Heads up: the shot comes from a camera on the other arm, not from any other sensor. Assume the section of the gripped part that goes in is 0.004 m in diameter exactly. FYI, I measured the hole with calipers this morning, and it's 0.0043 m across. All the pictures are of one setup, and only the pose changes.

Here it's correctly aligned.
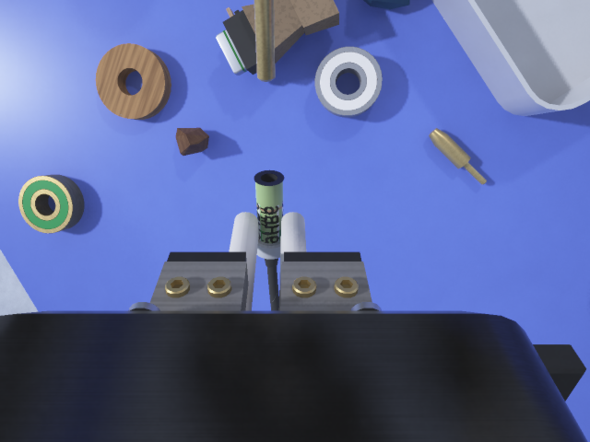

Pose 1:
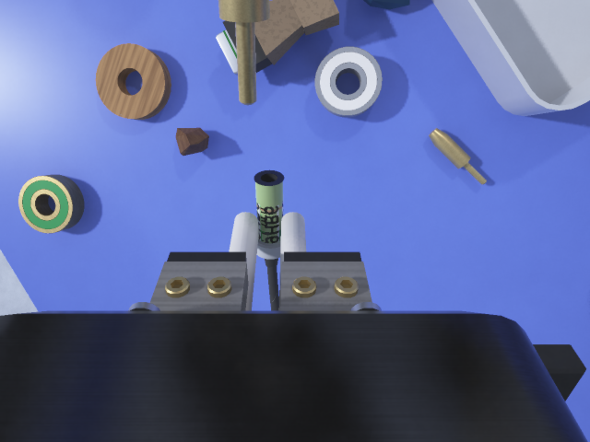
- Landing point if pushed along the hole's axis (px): (252, 180)

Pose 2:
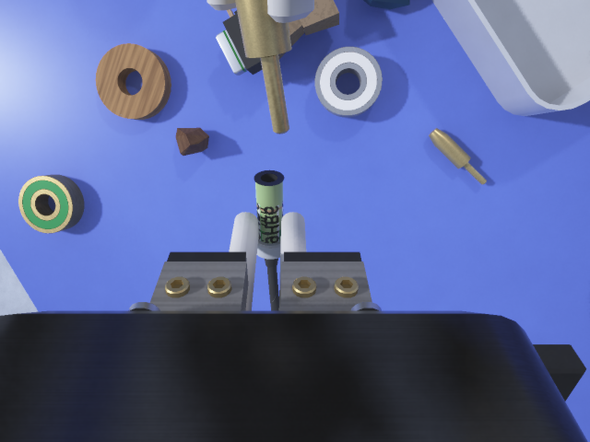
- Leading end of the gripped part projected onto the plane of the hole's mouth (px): (282, 180)

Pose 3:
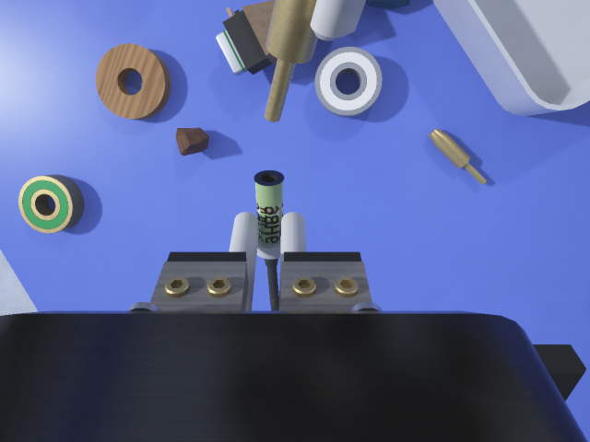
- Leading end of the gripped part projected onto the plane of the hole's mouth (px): (273, 172)

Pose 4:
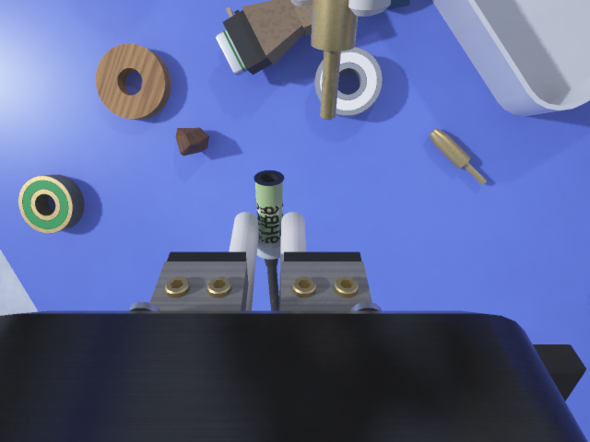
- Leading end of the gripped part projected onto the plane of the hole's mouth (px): (325, 162)

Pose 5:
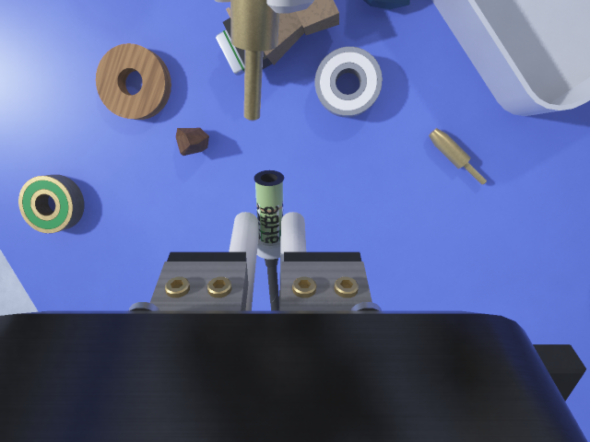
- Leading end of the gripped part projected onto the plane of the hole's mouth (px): (254, 170)

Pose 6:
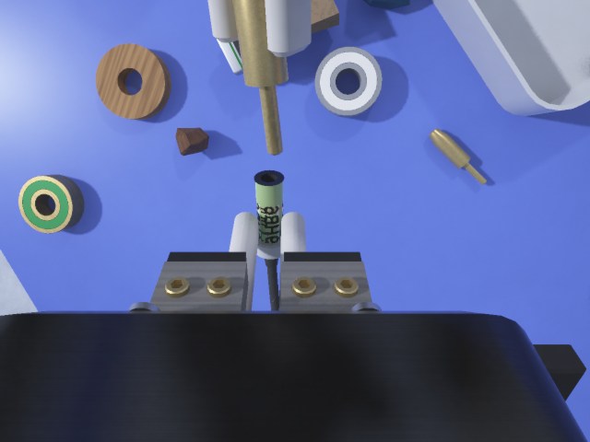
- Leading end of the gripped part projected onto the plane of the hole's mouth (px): (275, 174)

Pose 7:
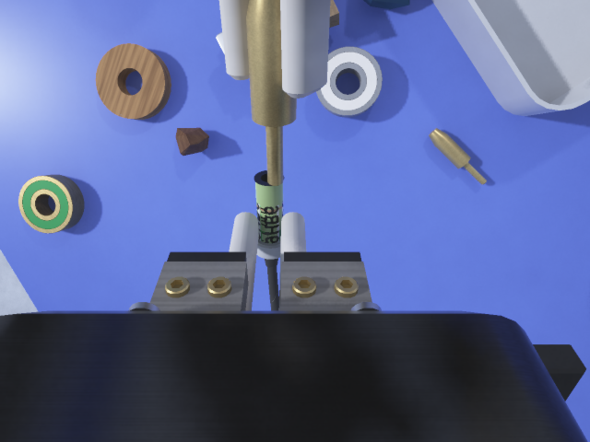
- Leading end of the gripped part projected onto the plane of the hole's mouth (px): (275, 183)
